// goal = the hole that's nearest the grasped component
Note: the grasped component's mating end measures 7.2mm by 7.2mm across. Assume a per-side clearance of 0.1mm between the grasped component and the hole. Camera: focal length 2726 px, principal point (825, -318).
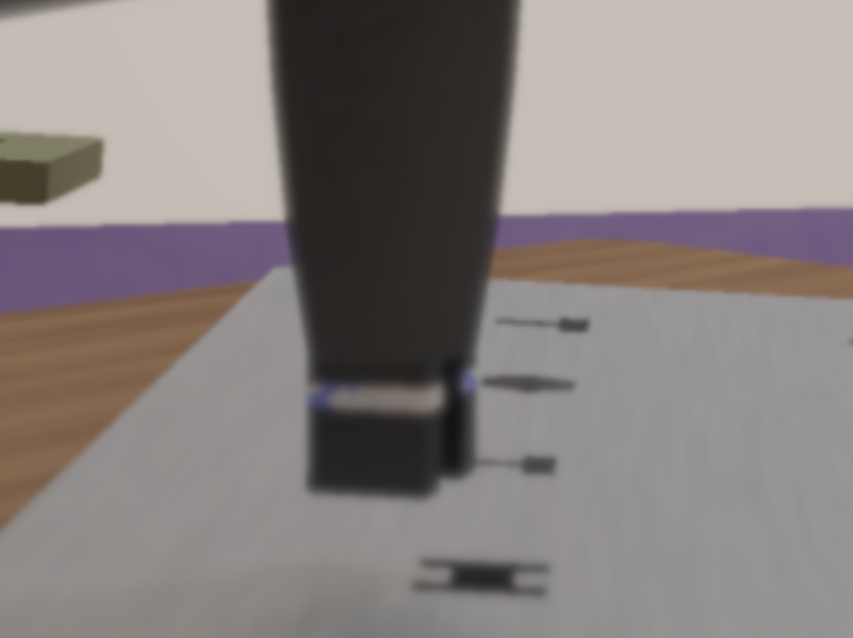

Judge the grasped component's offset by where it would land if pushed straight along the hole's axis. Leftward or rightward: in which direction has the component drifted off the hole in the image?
Leftward

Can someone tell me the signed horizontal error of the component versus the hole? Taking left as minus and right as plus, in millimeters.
-5.4 mm

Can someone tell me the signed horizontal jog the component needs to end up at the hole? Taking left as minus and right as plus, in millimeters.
+5.4 mm

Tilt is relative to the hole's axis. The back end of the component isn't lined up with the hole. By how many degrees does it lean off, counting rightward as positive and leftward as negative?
-4°
